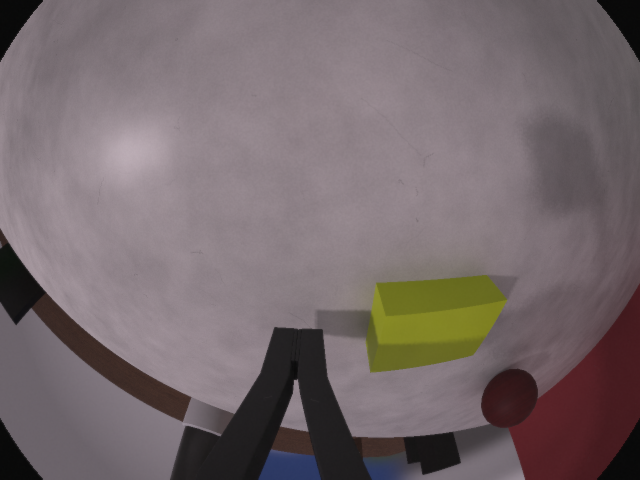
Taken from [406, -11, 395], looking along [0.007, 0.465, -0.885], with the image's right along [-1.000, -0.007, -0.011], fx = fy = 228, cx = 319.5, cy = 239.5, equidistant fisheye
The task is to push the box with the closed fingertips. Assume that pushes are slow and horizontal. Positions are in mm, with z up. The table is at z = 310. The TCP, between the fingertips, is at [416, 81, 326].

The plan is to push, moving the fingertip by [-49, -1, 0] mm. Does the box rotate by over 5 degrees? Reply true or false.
false

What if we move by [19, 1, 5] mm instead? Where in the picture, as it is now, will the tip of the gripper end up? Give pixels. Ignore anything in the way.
[259, 347]

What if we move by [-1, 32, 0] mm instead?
[303, 371]
